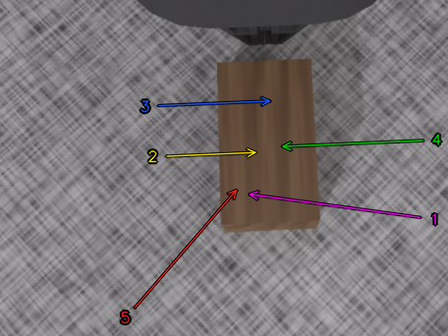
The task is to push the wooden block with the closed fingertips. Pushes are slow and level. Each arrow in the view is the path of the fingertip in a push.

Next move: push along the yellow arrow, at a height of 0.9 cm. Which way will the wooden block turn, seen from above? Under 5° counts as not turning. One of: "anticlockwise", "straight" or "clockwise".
straight

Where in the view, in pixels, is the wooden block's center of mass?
(267, 147)

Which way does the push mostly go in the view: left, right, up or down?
right
